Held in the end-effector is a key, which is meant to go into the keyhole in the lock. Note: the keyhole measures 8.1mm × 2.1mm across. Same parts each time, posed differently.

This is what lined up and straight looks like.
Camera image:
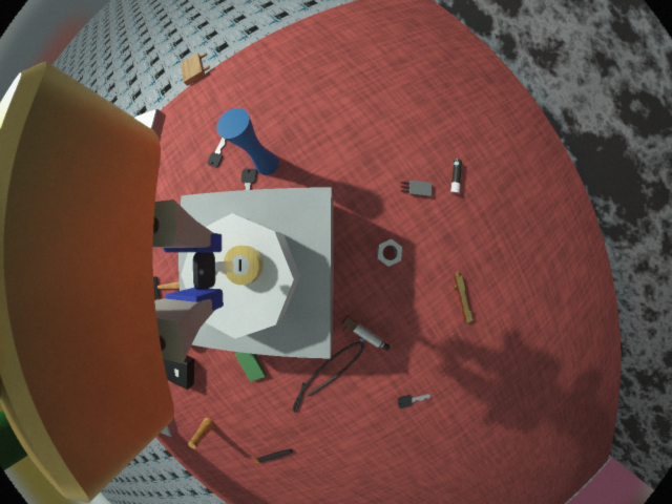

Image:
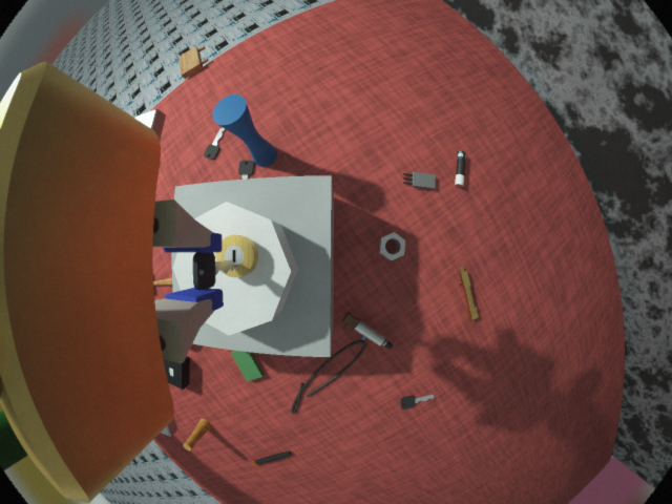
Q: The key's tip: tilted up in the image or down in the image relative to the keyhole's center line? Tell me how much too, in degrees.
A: 0.9 deg up
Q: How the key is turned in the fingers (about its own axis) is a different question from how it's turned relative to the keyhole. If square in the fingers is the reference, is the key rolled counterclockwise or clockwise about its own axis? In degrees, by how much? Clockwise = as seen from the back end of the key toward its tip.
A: 0.0 deg

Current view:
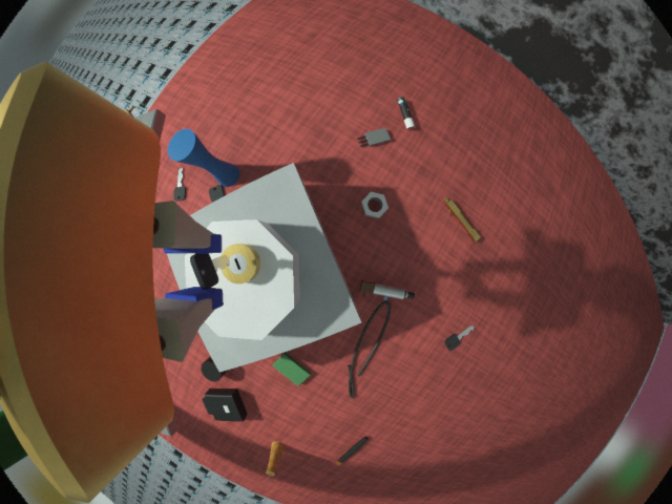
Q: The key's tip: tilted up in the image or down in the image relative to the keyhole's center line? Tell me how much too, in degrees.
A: 5.5 deg up
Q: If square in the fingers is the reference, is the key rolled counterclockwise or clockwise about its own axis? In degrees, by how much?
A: 20.8 deg counterclockwise

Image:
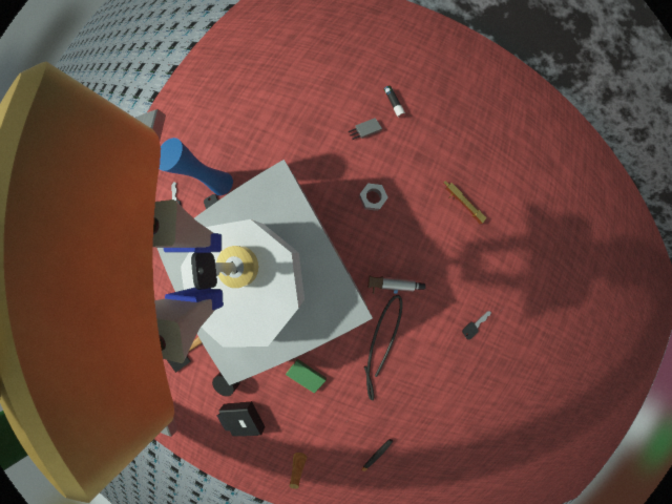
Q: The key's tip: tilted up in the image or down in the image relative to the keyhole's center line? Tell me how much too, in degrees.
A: 2.9 deg down
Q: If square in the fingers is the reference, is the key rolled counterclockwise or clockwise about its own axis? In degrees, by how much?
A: 7.8 deg counterclockwise
